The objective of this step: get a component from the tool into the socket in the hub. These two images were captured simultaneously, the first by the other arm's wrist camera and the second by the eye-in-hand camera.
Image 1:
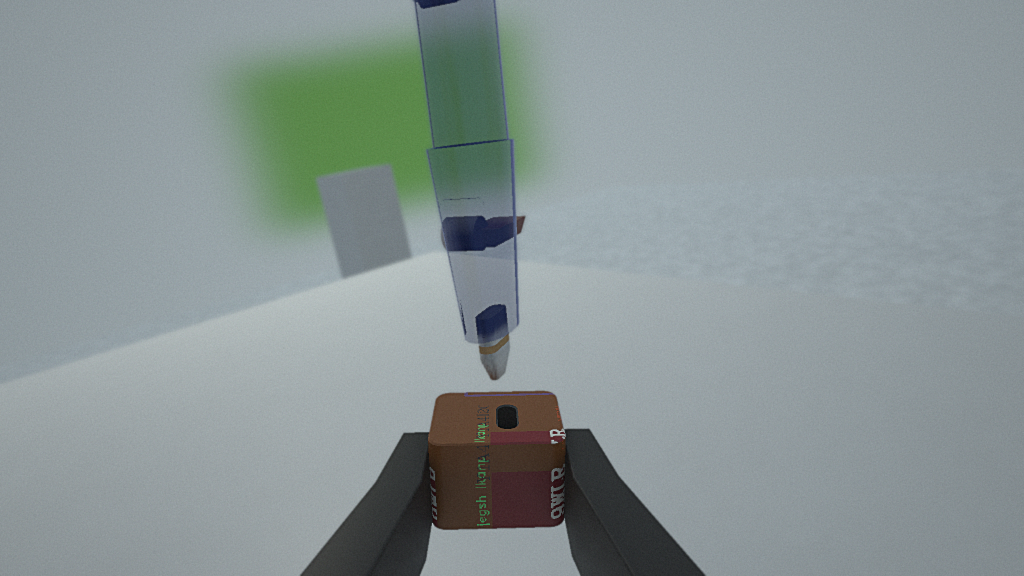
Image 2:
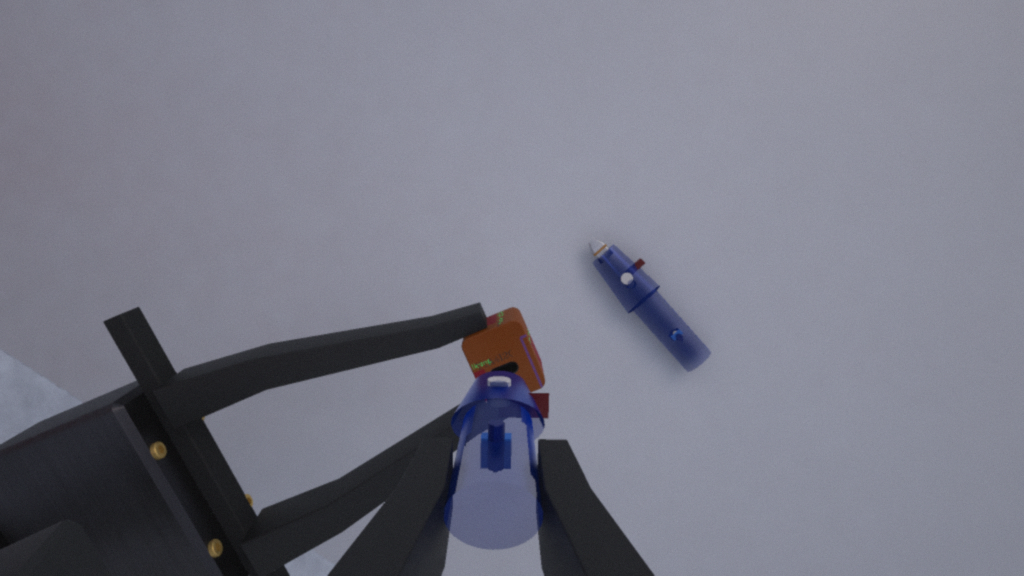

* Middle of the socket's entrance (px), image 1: (507, 416)
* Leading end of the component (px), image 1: (498, 375)
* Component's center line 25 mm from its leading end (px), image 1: (481, 229)
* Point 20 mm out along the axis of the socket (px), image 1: (505, 306)
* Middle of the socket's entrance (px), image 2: (504, 370)
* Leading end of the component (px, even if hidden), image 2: (500, 376)
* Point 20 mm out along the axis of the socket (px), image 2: (504, 397)
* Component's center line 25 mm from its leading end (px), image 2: (498, 404)
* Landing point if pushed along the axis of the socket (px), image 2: (500, 367)
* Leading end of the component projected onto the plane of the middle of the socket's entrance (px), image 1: (498, 418)
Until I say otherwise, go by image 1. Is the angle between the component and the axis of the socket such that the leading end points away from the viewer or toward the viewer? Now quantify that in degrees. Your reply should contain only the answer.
2 deg toward
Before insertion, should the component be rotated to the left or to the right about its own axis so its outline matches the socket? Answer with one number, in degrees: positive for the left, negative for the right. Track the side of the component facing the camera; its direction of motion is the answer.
-24
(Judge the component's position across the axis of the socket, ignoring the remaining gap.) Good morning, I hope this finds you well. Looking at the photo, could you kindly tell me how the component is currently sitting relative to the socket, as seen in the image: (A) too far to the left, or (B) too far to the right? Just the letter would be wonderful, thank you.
A
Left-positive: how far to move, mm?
-1 mm
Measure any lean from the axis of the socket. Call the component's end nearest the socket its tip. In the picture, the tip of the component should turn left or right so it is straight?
left
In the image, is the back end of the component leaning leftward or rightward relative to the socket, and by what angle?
Leftward, 5°
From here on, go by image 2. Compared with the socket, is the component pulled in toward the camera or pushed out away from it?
Pulled in
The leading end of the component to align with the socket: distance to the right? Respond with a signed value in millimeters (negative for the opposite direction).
1
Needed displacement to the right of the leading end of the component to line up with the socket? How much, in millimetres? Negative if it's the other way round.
1
